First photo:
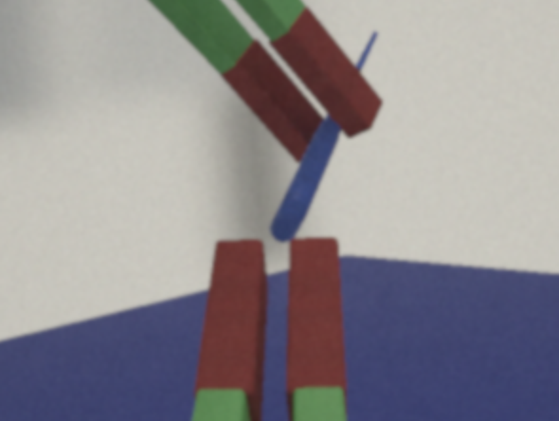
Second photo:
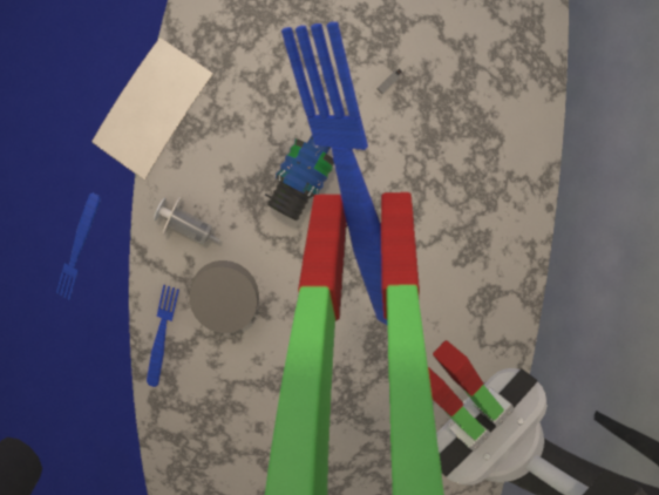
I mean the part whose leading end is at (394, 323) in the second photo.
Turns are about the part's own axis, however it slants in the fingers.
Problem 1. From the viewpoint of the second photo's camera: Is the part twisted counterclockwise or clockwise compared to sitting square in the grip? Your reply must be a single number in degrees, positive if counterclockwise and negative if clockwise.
-29
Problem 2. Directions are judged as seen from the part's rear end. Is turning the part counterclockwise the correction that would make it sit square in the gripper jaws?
yes
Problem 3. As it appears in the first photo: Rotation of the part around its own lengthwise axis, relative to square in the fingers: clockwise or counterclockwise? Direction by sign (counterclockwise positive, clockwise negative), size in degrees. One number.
29
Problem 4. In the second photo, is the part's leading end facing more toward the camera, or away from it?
away
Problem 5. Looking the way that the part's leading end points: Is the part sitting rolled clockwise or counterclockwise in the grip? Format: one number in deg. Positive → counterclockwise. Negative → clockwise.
-29
